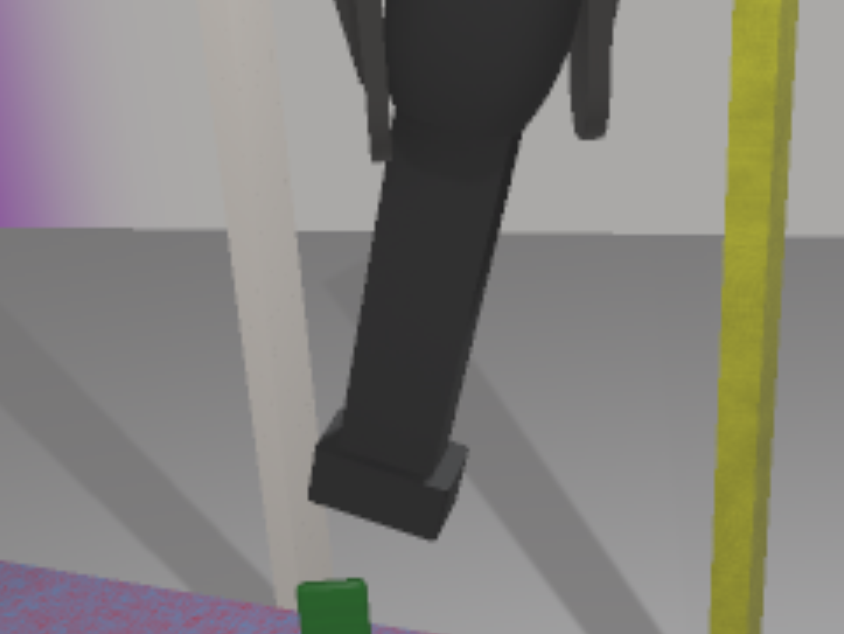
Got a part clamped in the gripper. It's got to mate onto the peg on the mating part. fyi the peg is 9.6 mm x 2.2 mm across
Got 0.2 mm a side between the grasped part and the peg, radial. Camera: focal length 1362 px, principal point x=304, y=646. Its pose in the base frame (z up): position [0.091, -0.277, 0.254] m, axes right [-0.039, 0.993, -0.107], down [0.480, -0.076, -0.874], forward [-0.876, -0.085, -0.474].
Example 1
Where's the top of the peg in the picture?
x=330, y=581
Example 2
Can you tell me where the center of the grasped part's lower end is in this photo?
x=382, y=499
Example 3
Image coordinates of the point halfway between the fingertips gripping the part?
x=484, y=147
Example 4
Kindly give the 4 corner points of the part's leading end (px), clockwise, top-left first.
x=332, y=458, x=457, y=498, x=435, y=544, x=305, y=501
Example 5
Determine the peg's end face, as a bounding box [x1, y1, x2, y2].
[299, 577, 361, 586]
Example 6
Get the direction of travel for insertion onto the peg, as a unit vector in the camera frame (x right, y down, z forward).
[0.11, 0.87, 0.47]
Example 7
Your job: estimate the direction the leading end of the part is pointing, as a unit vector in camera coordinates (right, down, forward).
[-0.12, 0.71, 0.69]
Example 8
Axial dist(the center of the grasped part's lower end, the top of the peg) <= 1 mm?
no
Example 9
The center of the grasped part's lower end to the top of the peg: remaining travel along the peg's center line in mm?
8 mm
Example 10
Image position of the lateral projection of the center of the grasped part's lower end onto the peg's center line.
x=324, y=526
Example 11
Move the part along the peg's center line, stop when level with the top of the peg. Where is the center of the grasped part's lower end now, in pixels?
x=386, y=554
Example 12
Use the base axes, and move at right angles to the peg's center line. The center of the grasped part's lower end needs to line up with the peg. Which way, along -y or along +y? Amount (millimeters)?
8 mm -y
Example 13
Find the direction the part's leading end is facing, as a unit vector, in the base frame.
[-0.26, -0.23, -0.94]
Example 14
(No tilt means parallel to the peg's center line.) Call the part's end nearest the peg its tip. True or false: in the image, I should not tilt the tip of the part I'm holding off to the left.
True
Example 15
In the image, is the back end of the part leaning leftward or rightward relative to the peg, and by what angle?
Rightward, 13°
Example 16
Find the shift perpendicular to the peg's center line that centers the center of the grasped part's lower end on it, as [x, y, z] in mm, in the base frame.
[7.4, -7.7, 0.0]
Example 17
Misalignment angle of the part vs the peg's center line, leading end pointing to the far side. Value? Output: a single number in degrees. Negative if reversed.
16
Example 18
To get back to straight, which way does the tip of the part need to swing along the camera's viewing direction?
Toward the camera
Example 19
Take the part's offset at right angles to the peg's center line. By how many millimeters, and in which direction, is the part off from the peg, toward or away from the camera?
7 mm away from the camera
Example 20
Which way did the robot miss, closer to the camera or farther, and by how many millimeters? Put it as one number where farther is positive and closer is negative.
+7 mm
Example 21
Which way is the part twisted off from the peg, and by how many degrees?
Clockwise, 18°
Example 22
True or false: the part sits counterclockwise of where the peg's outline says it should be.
False.
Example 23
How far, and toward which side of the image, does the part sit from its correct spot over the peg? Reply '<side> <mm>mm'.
right 8mm
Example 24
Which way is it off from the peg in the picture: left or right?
Right
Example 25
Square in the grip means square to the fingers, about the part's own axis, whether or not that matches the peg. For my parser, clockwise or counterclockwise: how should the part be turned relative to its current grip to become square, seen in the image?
counterclockwise
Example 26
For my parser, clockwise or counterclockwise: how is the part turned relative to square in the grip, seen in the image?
clockwise
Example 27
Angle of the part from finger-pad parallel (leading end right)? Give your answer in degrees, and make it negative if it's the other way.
-13
